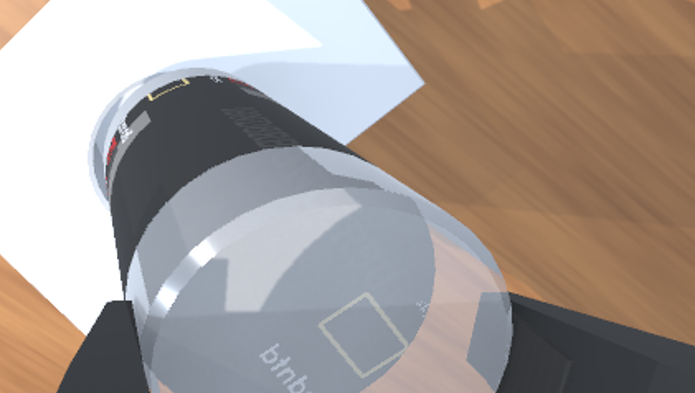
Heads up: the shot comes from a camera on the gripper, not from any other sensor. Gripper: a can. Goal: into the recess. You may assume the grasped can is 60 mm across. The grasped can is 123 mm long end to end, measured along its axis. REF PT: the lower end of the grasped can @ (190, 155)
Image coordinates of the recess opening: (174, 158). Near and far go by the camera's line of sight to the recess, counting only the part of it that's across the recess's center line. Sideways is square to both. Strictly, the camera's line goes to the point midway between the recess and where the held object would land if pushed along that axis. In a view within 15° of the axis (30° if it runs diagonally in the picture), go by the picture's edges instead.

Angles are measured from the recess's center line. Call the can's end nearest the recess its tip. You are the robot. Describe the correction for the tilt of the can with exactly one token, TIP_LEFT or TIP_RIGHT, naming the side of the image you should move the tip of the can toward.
TIP_RIGHT
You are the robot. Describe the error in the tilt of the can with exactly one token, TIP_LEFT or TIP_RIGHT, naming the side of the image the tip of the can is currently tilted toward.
TIP_LEFT
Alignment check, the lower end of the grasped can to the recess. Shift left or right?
left
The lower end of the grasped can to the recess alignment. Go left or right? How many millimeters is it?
left, 6 mm
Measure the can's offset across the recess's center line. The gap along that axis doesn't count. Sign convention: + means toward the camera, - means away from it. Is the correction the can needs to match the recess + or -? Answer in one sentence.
The correction is -.
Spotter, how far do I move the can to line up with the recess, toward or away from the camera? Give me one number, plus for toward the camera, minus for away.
-4 mm
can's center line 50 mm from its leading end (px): (223, 206)
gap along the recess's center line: 17 mm
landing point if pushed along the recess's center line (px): (184, 142)
